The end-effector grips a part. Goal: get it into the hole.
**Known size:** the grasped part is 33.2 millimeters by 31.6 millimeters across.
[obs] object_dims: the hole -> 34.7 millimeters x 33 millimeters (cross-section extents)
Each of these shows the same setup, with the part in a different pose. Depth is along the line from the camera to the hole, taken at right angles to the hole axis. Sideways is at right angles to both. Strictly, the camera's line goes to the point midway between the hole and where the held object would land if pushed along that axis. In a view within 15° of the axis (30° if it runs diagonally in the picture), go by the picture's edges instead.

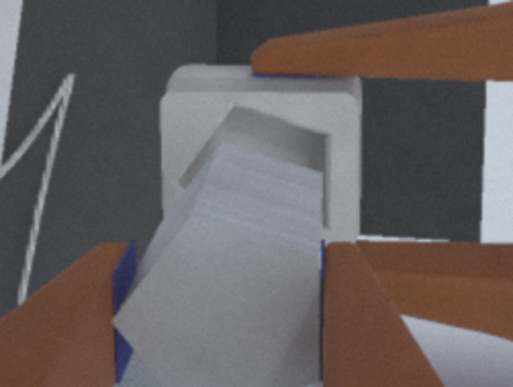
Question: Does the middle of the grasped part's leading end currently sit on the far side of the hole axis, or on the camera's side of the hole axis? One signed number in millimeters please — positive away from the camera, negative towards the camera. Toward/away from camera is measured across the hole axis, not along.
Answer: 0.0
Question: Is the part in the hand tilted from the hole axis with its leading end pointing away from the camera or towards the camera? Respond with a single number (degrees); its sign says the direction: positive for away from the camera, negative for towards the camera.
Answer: 0
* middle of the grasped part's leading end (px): (250, 223)
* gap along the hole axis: 26.2 mm

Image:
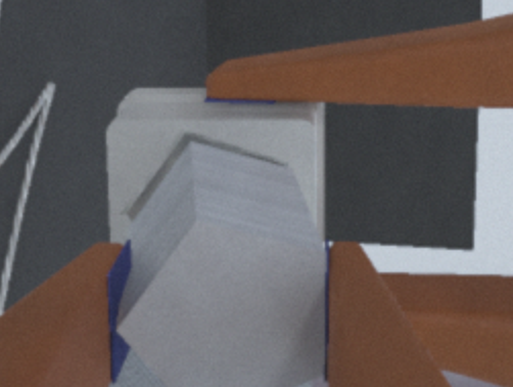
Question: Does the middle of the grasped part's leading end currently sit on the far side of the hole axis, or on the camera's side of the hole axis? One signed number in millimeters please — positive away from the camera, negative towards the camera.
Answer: -4.1
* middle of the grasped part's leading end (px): (220, 222)
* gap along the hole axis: 13.5 mm

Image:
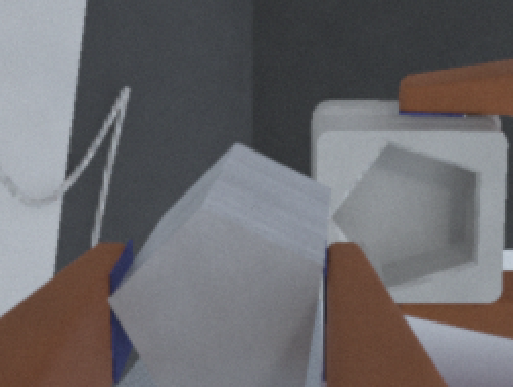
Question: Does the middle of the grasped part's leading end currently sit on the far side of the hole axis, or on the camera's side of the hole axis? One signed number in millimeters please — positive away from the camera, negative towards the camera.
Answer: -9.1
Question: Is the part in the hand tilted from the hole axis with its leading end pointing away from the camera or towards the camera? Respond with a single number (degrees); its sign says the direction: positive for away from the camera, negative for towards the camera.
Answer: 2
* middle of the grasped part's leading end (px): (252, 228)
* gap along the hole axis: 28.4 mm

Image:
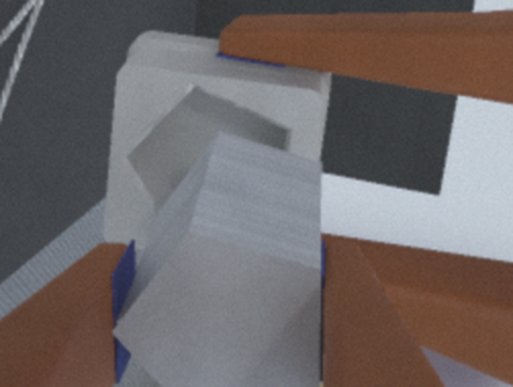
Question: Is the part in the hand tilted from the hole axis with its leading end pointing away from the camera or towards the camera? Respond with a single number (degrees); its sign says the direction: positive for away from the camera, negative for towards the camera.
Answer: 0
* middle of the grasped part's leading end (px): (249, 211)
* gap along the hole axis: 18.5 mm

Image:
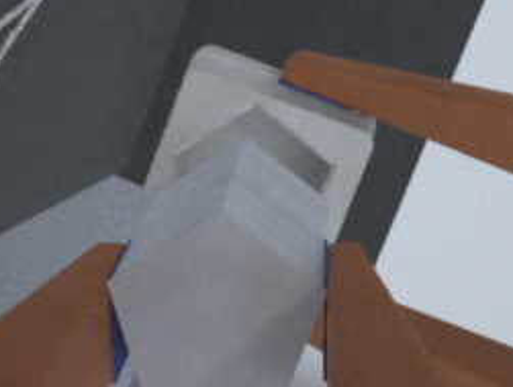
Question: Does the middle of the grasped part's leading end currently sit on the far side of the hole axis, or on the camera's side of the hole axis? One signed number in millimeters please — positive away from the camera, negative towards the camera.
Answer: 0.1
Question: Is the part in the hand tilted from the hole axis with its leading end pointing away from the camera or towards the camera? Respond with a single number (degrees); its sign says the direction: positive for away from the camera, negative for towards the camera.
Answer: 0
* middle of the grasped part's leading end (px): (242, 222)
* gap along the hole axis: 22.0 mm

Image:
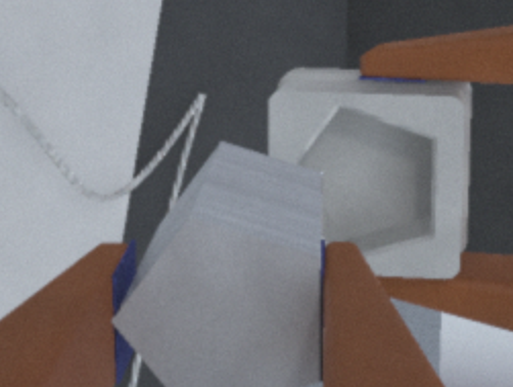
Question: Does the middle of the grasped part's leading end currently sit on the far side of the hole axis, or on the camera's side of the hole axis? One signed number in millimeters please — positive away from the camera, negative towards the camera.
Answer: 10.3
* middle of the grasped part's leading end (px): (250, 223)
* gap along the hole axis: 26.1 mm
